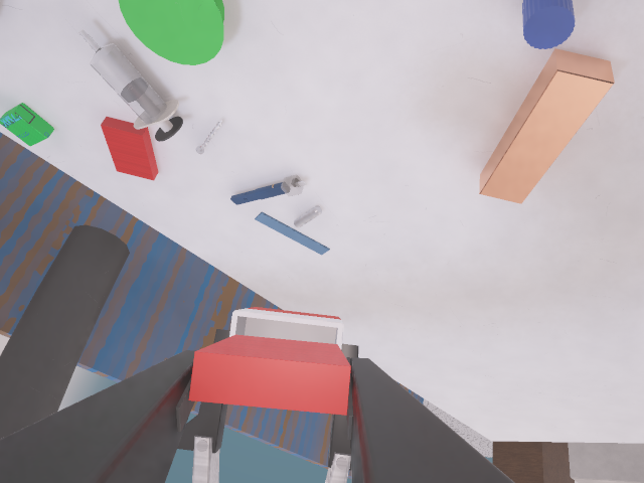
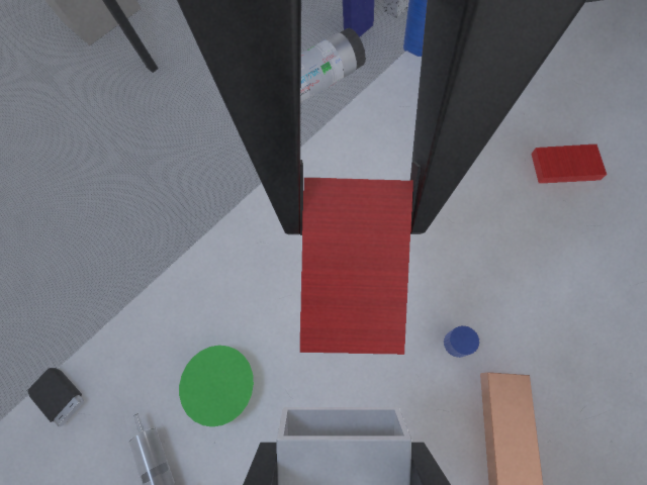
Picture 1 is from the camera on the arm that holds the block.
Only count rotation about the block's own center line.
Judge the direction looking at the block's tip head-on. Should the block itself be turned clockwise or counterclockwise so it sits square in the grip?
Clockwise
